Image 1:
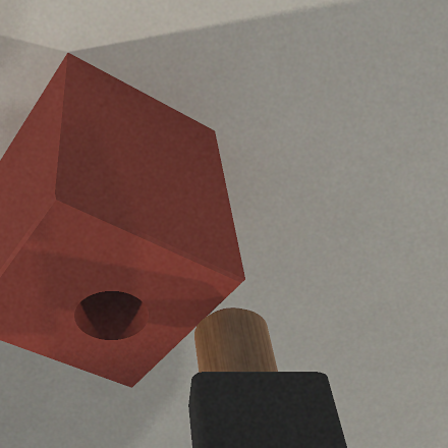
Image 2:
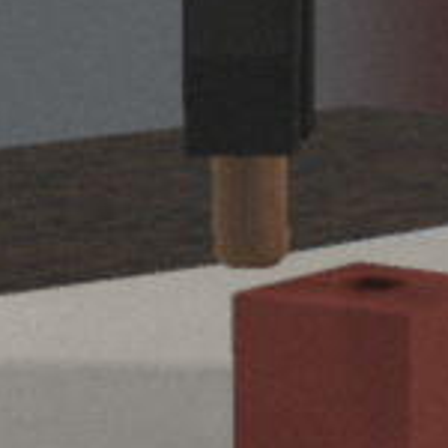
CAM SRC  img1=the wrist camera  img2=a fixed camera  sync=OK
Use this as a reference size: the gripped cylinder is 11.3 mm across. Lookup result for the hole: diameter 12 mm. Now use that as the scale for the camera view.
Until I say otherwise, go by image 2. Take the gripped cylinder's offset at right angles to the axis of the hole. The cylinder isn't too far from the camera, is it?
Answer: Yes, it is.
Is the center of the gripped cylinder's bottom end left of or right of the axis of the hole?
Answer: Left
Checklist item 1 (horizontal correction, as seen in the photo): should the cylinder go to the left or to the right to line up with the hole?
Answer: Right
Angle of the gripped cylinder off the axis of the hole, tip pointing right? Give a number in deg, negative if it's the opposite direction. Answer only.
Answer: 1
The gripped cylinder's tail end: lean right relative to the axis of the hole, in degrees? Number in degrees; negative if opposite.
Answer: -1
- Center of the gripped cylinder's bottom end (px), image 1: (229, 325)
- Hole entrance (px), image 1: (111, 316)
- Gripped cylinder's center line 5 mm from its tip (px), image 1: (234, 351)
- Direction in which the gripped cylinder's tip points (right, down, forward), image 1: [-0.02, -0.65, 0.76]
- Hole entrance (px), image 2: (370, 283)
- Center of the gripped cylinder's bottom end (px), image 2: (251, 264)
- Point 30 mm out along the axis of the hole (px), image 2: (371, 89)
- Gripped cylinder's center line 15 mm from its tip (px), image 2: (249, 168)
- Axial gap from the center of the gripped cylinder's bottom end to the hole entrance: 3.0 mm
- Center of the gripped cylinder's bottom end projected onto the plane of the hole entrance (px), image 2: (251, 283)
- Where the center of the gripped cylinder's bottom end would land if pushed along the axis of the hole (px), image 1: (227, 311)
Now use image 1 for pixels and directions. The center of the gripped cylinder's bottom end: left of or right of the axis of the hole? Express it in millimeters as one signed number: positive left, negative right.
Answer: -18.5
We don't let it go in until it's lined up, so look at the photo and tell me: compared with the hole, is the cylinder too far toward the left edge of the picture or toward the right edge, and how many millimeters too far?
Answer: Toward the right edge, 18.5 mm
